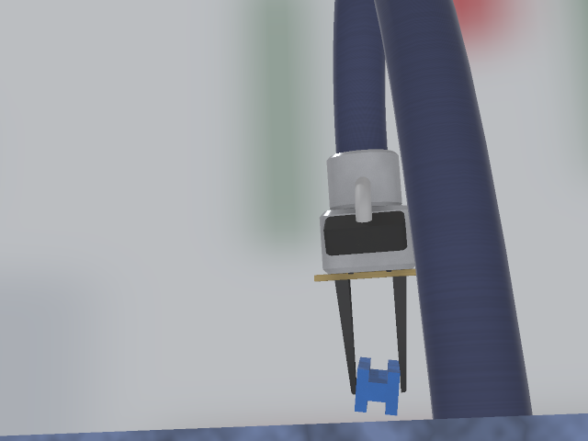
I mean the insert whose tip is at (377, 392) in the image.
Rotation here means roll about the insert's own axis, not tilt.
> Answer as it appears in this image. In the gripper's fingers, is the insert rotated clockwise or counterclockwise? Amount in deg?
clockwise, 8.1°
